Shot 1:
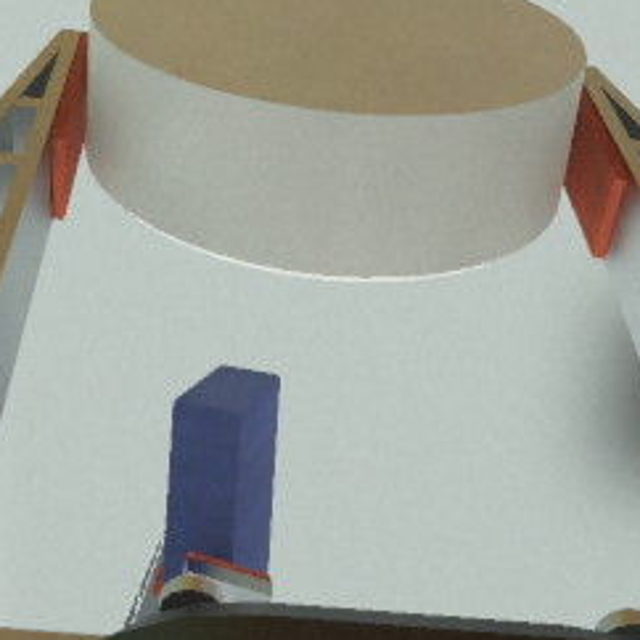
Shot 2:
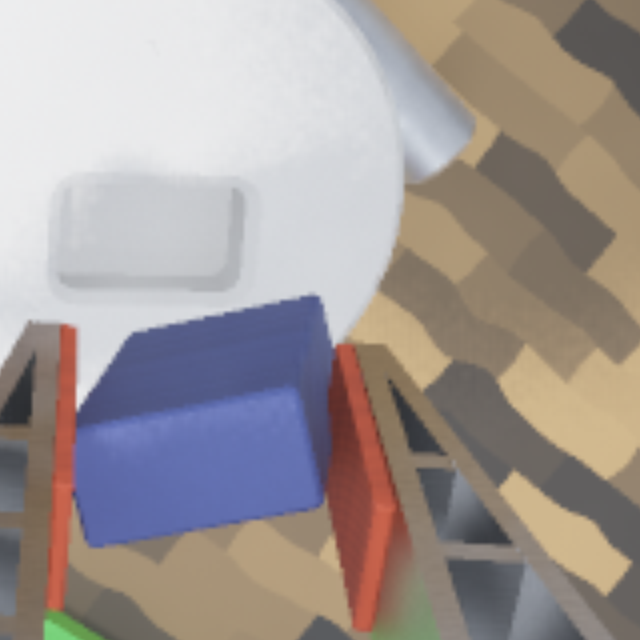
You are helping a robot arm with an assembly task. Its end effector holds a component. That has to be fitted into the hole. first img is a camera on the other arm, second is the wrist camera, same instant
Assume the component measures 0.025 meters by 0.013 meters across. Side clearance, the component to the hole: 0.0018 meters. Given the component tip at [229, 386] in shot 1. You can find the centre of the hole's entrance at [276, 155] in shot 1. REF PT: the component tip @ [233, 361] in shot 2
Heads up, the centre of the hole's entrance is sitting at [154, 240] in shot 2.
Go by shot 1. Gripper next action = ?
Swing the component's rear end 19 degrees farther from the camera, pivoting on its leading end. Twist it 18 degrees clockwise, as seen from its rear end. Move the component 4.6 mm right and 1.3 mm closer to the camera. Then slide it straight in.
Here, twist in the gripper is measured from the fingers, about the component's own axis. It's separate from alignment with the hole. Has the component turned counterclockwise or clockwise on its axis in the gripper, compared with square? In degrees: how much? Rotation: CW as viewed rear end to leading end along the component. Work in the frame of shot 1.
counterclockwise, 19 degrees
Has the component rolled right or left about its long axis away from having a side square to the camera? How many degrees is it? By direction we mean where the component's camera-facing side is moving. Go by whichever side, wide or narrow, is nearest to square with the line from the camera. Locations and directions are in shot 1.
left, 18 degrees
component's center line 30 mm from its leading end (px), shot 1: [219, 547]
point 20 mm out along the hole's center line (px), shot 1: [266, 258]
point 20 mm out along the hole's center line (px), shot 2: [180, 271]
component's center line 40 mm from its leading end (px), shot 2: [195, 456]
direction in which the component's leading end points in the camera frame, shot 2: [0.21, -0.22, 0.95]
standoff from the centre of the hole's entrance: 48.4 mm
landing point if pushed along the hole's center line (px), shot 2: [161, 270]
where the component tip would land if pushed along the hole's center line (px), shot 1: [249, 149]
